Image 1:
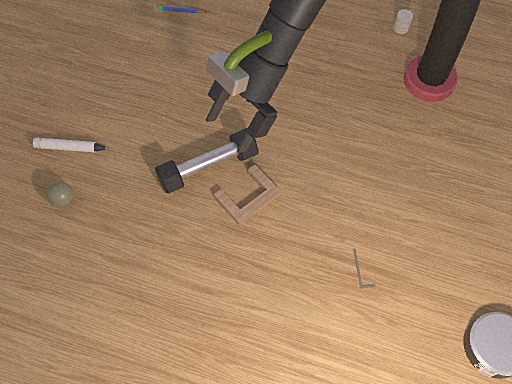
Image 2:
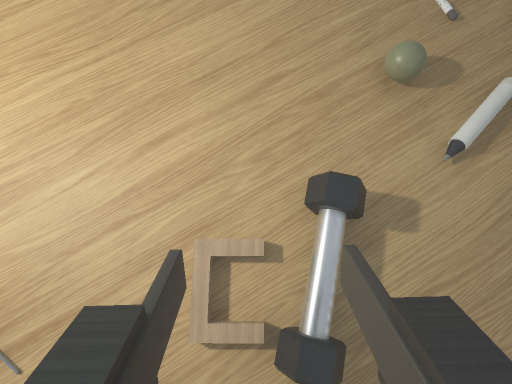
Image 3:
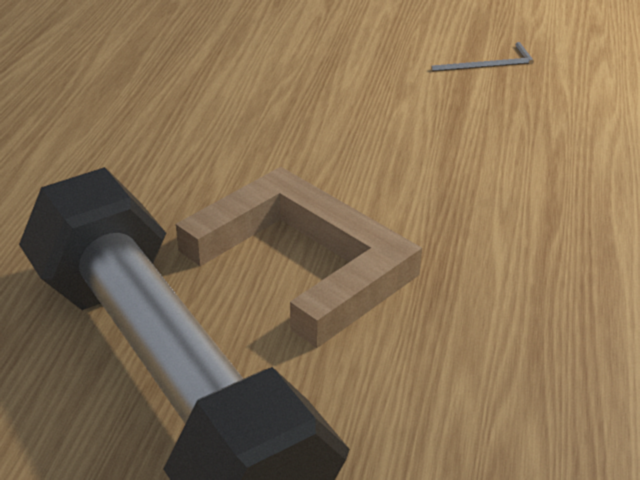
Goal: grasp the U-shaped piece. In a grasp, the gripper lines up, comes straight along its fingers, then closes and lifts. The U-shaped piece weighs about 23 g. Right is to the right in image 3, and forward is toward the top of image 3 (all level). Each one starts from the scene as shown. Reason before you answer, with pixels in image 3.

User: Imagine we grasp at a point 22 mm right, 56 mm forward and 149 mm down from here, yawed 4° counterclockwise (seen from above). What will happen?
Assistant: Open fingertips: (286, 238) and (369, 176)
Their height above the table: 11 mm
Way in: clear.
The fingers overlap it by 11 mm from their tips.
Width at the pads: 15 mm
Once gripped, the pads press on it head-on.
Weight: about 23 g
Center of mass: (309, 241)
The pads can hold that.
Answer: It's held firmly, and lifts cleanly.

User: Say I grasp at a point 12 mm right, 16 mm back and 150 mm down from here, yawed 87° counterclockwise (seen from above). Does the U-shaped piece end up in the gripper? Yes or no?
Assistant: Open fingertips: (253, 283) and (359, 360)
Their height above the table: 10 mm
Way in: clear.
The fingers overlap it by 4 mm from their tips.
Width at the pads: 14 mm
Once gripped, the pads press on it head-on.
Weight: about 23 g
Center of mass: (309, 241)
The pads can hold that.
Answer: Yes

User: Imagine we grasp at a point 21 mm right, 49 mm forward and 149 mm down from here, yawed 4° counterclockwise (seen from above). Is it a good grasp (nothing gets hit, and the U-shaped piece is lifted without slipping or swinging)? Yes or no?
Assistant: Open fingertips: (284, 248) and (368, 185)
Their height above the table: 11 mm
Way in: clear.
The fingers overlap it by 11 mm from their tips.
Width at the pads: 15 mm
Once gripped, the pads press on it head-on.
Weight: about 23 g
Center of mass: (309, 241)
The pads can hold that.
Answer: Yes

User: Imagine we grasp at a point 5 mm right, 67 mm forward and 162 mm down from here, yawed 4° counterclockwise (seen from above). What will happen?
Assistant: Open fingertips: (247, 246) and (330, 186)
Their height above the table: -2 mm
Way in: a finger hits the U-shaped piece at (211, 205).
Answer: A finger hits the U-shaped piece on the way in.

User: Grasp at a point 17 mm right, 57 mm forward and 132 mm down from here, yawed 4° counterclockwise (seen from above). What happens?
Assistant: Open fingertips: (273, 203) and (359, 143)
Their height above the table: 28 mm
Way in: clear.
Between the pads: nothing. They close 10 mm short of it.
Answer: The fingers miss it, and close on air.
